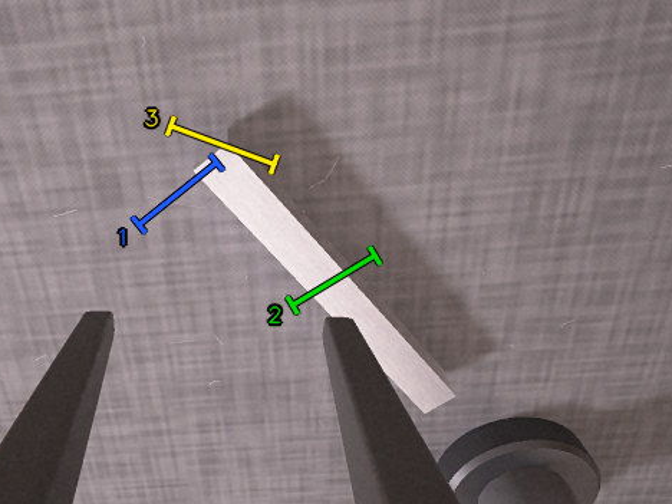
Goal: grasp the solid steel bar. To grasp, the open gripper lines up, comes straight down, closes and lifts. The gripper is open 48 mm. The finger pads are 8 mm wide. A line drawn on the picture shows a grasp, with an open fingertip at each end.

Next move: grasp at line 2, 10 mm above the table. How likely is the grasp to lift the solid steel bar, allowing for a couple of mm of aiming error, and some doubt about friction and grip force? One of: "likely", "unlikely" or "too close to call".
likely
